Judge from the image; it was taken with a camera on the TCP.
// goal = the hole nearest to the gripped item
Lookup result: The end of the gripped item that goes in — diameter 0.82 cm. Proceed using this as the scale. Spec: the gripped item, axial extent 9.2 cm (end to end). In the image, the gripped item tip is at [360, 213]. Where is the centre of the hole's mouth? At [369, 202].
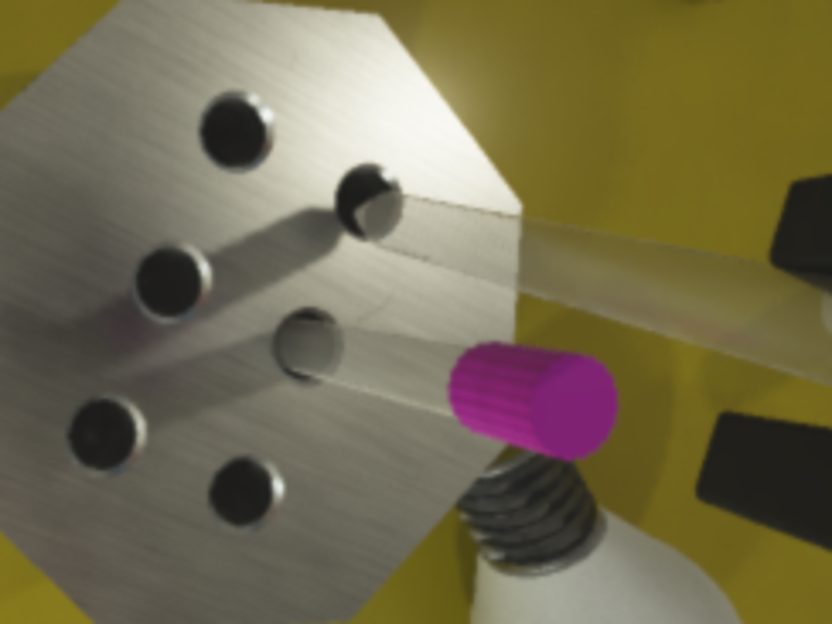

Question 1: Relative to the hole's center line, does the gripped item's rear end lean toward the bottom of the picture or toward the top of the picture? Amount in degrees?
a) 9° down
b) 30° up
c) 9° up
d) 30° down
a
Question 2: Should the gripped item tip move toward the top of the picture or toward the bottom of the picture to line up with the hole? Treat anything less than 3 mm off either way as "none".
none
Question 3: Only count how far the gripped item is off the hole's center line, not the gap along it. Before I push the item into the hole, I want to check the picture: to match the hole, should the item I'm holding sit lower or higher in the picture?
higher
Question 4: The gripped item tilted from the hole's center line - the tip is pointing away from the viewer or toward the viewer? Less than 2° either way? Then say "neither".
neither
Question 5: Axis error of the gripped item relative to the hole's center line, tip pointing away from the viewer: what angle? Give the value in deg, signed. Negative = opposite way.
2
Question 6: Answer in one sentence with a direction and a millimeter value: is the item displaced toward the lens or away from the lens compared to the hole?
It is displaced 2.4 mm toward the lens.
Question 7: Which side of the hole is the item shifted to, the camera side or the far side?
The camera side, 2.4 mm.
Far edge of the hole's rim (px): [398, 200]
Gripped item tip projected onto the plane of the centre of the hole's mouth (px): [355, 214]
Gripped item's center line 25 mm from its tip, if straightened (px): [473, 207]
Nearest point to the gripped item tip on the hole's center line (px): [374, 201]
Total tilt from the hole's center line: 9°
